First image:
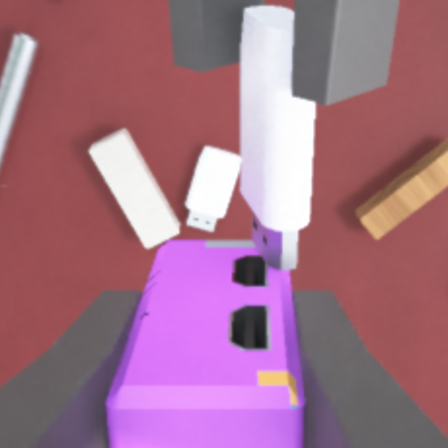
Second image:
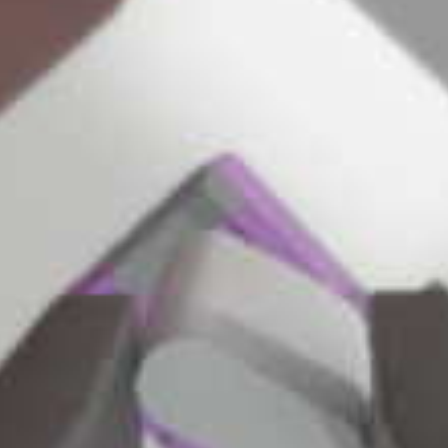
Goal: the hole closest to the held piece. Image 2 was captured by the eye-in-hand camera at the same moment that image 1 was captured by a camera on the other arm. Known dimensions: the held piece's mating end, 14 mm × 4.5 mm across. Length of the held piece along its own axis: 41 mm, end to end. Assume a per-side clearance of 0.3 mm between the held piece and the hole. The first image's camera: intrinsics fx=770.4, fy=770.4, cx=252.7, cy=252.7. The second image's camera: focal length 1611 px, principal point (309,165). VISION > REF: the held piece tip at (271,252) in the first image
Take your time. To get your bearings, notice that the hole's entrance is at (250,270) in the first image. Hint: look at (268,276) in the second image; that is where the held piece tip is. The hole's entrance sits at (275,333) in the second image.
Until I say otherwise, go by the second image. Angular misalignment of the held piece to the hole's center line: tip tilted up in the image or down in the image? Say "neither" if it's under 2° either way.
up
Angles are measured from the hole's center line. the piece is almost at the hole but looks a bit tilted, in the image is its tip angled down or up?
its tip is angled up.
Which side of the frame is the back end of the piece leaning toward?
Right
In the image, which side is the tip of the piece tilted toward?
Left
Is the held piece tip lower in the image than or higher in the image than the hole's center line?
higher
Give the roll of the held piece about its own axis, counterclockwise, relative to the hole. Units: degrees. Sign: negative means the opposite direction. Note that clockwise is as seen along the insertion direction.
16
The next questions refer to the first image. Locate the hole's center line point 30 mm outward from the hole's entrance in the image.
(249,96)
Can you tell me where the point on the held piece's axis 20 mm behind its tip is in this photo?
(274,147)
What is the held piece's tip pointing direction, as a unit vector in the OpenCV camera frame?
[-0.01, 0.88, 0.47]
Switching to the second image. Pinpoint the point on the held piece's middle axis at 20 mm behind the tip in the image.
(261,336)
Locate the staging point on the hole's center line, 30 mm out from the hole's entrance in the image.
(227,408)
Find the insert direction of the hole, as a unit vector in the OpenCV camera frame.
[0.11, -0.10, 0.99]
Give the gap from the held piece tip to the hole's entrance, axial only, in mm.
1.5
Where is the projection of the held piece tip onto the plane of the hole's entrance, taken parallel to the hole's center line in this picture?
(270,274)
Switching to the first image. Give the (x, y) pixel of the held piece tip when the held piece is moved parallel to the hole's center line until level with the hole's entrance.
(271,260)
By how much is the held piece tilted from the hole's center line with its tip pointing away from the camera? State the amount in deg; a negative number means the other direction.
8
